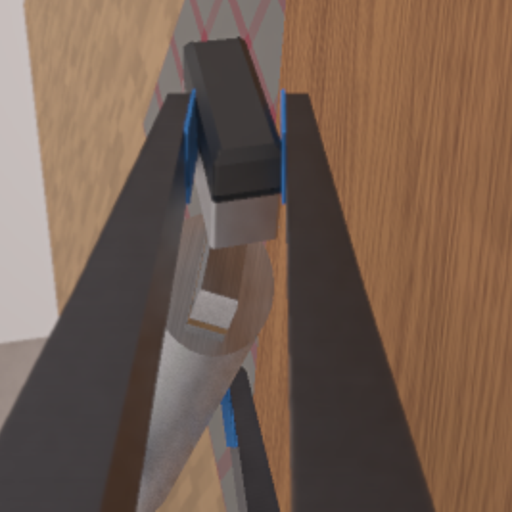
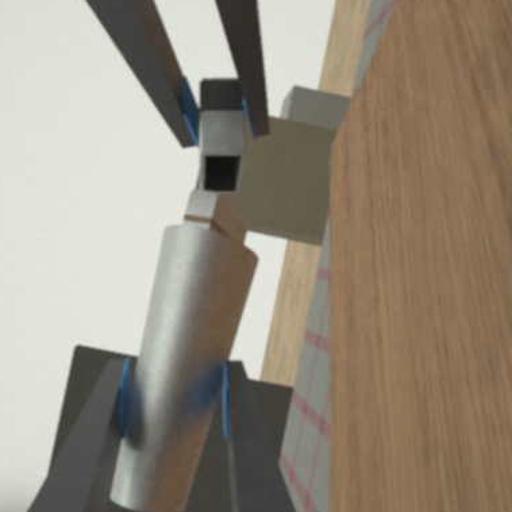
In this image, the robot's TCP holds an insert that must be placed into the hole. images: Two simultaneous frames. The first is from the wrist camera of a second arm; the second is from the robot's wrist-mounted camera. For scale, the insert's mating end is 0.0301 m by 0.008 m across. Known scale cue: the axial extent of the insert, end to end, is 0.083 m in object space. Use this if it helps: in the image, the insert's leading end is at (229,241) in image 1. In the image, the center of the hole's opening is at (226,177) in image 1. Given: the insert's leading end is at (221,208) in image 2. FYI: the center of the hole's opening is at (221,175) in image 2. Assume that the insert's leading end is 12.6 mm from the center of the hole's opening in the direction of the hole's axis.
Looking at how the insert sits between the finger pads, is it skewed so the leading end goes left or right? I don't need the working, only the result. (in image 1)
Right

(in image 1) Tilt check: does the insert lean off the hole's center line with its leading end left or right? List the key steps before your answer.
Leading end at (229,241)
50 mm back along its center line: (172,386)
If it were straight, that would be at (222,382)
The difference has a component of 50.1 px left
At about 4.21 px/mm, that's 50.1 / 4.21 = 11.9 mm
Its rear end leans asin(11.9 / 50) = 14° that way, so its leading end points right
Final answer: Right

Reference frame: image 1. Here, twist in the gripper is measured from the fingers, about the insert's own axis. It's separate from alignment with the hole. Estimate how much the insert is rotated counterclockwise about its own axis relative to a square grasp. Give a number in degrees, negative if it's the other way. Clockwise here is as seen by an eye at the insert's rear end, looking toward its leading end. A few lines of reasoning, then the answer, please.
Across its leading end, its midline runs from (212,235) to (247,246)
Square in the fingers, that would run from (212,240) to (246,241)
So it's rolled about 20° counterclockwise
Final answer: 20

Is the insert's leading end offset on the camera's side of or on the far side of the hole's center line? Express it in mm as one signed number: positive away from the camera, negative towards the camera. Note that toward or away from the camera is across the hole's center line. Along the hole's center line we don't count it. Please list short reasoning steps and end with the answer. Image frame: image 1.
Image 1: leading end at (229,241), hole at (226,177)
Image 2: leading end at (221,208), hole at (221,175)
Let g be the gap along the axis, d the offset away from image 1's camera, and s the offset to the right in image 1
s ≈ 1.2 mm
In image 1 it looks 12.8 mm out along the axis: 0.69 g - 0.72 d = 12.8
In image 2 it looks 9.8 mm out along the axis: 0.94 g + 0.34 d - 0.07 s = 9.8
Solving: g = 12.6 mm, d = -5.7 mm
Final answer: -5.7

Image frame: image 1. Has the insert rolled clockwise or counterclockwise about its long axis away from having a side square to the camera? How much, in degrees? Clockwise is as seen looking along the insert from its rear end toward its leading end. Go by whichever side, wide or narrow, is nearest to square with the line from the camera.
Clockwise, 8°

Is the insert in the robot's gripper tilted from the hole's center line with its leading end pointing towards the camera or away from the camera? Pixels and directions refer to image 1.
Away

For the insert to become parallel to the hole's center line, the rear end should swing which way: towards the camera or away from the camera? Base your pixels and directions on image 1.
Away

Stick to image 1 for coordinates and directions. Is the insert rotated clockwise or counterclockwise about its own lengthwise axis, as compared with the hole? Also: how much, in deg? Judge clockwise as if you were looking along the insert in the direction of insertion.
Counterclockwise, 20°

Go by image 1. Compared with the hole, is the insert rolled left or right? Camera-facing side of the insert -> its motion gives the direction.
Left

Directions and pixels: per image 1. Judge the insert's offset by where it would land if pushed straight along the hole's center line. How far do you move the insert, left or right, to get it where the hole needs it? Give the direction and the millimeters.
1.2 mm left

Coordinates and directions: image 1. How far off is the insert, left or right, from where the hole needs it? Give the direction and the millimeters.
1.2 mm right
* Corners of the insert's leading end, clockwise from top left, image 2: (192,189), (218,192), (247,226), (224,223)
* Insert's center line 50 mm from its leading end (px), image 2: (179,378)
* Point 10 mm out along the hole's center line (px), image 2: (221,206)
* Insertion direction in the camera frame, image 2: [0.00, -0.97, 0.23]
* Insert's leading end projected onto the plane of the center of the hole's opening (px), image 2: (221,168)
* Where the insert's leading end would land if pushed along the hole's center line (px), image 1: (231,198)
